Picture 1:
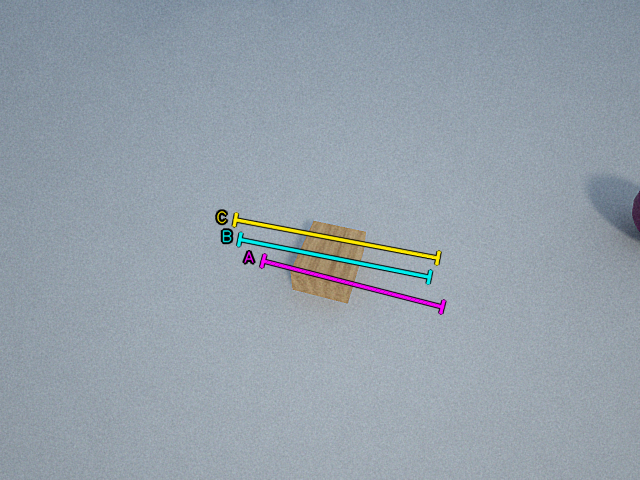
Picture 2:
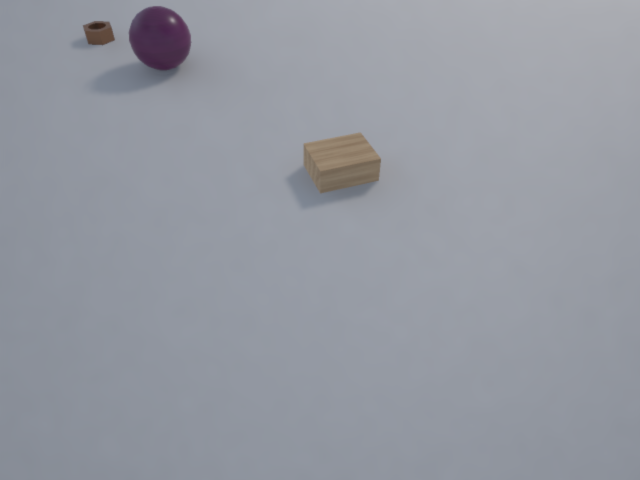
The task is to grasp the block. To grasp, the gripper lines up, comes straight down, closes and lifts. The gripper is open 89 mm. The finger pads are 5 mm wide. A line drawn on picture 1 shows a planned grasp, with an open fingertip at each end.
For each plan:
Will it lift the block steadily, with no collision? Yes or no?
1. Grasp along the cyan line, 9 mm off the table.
Yes
